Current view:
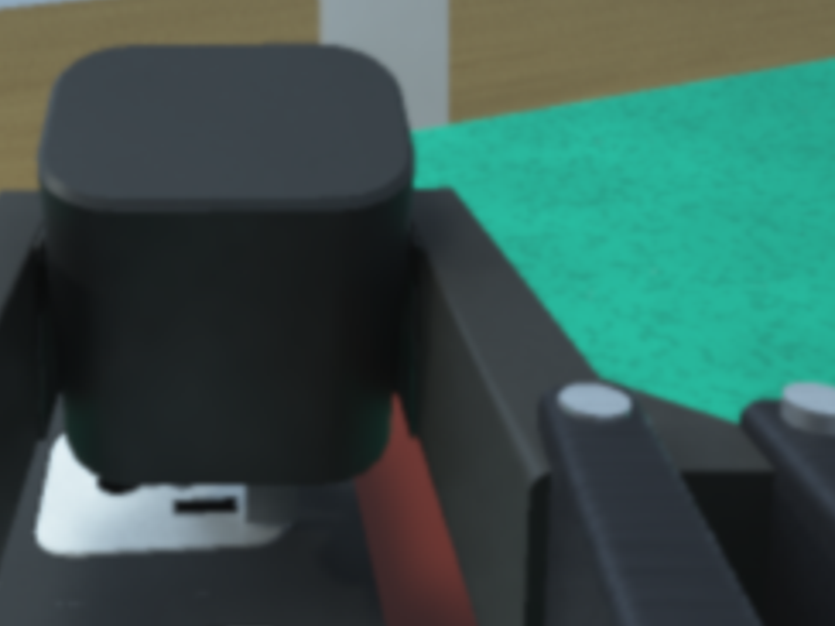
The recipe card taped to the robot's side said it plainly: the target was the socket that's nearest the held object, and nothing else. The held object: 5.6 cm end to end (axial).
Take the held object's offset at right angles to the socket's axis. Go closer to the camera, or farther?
Farther.
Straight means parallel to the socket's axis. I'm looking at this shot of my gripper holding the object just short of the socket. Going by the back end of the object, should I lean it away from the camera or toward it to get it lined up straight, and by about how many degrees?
Away from the camera, 18°
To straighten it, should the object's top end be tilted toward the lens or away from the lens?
Away from the lens, 18 degrees.
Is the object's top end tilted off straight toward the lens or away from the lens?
Toward the lens, 18 degrees.
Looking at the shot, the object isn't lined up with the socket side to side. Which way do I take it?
Left
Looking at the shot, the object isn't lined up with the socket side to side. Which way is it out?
Right
